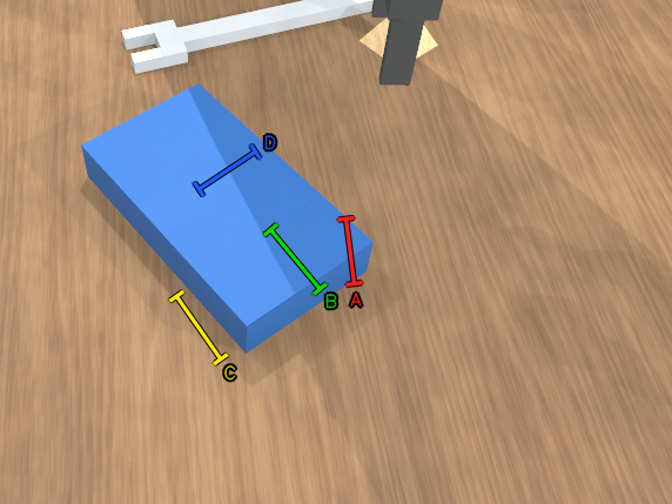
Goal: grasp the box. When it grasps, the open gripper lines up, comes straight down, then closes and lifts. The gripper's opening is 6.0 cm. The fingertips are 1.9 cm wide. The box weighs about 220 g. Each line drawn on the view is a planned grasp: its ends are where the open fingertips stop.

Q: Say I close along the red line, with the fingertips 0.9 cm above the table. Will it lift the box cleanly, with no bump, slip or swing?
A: No.
